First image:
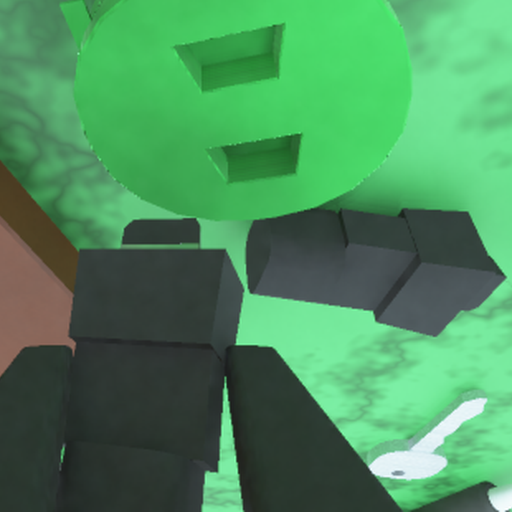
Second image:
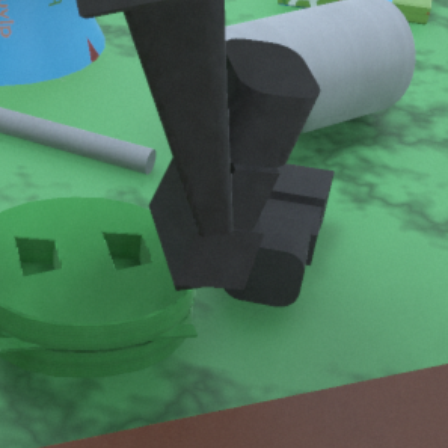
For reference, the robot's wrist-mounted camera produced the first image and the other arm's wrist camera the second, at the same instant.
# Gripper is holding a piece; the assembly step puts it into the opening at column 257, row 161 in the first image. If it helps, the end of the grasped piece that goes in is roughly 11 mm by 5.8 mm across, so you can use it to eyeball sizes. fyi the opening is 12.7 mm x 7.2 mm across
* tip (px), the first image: [169, 227]
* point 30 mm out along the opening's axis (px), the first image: [282, 384]
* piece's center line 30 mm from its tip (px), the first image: [133, 472]
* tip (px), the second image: [183, 273]
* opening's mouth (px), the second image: [128, 248]
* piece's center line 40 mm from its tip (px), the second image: [270, 70]
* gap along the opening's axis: 3.7 mm
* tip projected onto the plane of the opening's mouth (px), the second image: [180, 290]
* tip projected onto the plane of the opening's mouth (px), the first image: [170, 207]

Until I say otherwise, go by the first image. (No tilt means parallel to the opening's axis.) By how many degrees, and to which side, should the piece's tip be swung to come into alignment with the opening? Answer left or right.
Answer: 6 degrees, left

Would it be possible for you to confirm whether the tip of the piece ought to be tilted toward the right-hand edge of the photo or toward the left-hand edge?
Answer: It ought to be tilted toward the left-hand edge.

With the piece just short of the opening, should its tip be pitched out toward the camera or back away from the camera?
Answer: Back away from the camera

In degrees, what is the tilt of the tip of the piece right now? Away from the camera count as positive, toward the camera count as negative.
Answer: -11°

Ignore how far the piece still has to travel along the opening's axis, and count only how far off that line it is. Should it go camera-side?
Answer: Yes.

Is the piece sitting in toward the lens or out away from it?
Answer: out

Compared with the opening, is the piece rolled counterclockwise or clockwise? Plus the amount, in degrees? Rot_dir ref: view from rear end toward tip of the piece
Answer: counterclockwise, 1 degree

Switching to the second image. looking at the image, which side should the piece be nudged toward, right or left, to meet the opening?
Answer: left
